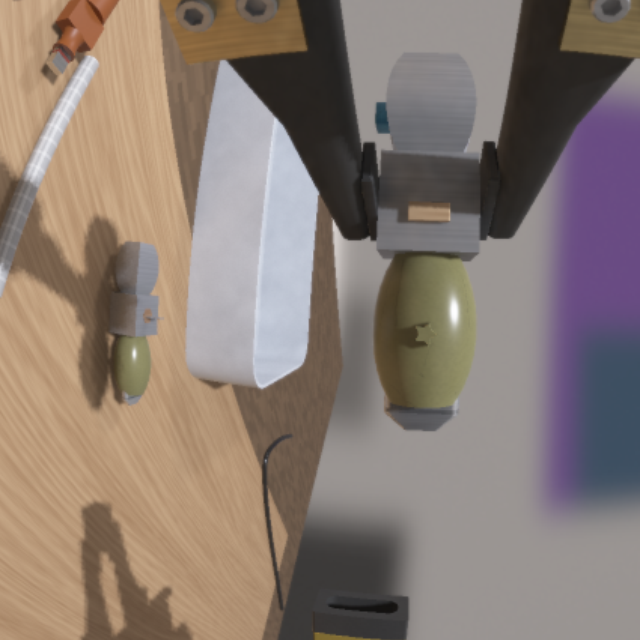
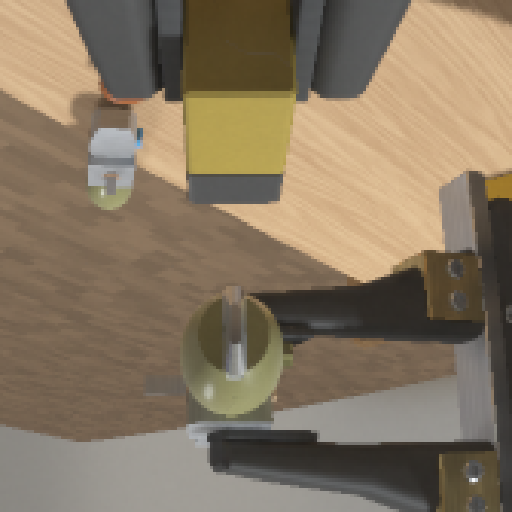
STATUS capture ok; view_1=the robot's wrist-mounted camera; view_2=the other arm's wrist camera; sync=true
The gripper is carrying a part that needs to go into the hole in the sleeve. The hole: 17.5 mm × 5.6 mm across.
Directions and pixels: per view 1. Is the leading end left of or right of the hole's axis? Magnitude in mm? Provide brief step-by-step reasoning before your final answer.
Leading end at [420, 429], hole at [362, 604]
Gap along the axis ≈ 49.2 mm
Pushed straight in, it lands at [405, 611]
Its miss has a component of 44.1 px right
Scale that way ≈ 4.16 px/mm
Offset = 44.1 / 4.16 = 10.6 mm
Answer: Right, 10.6 mm
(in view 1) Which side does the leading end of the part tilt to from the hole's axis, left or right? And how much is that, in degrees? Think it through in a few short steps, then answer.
Leading end at [420, 429]
50 mm back along its center line: [428, 196]
If it were straight, that would be at [433, 196]
The difference has a component of 4.2 px left
At about 4.64 px/mm, that's 4.2 / 4.64 = 0.9 mm
Its tail end leans asin(0.9 / 50) = 1° that way, so its leading end points right
Answer: Right, 1 degree
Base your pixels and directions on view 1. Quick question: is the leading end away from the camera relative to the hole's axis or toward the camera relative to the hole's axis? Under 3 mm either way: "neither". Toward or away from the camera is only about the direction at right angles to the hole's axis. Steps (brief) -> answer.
View 1: leading end at [420, 429], hole at [362, 604]
View 2: leading end at [235, 323], hole at [233, 118]
Let g be the gap along the axis, d the offset away from view 1's camera, and s the offset to the right in view 1
s ≈ 10.6 mm
In view 1 it looks 37.5 mm out along the axis: 0.79 g + 0.62 d - 0.03 s = 37.5
In view 2 it looks 1.8 mm across the axis (right is positive): -1.0 d + 0.02 s = 1.8
Solving: g = 49.1 mm, d = -1.6 mm
Answer: neither
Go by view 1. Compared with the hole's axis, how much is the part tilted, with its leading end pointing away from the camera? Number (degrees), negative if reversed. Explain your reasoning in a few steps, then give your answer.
If it were straight, the part would be seen about 74° from end-on
It's seen about 75° from end-on
Its tail end leans 75 - 74 = 1° away from the camera, so its leading end points toward the camera
Answer: -1
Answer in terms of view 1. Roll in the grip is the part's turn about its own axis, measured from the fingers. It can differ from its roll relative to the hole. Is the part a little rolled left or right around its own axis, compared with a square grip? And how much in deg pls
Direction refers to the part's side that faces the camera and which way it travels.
0 degrees
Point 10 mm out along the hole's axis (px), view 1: [363, 574]
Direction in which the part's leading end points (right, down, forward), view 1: [-0.04, 0.99, -0.15]
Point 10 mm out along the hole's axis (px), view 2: [231, 156]
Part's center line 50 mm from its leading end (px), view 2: [228, 387]
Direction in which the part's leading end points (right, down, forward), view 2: [0.00, -0.53, -0.85]
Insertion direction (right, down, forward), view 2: [-0.01, -0.55, -0.84]
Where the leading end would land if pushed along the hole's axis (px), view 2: [245, 197]
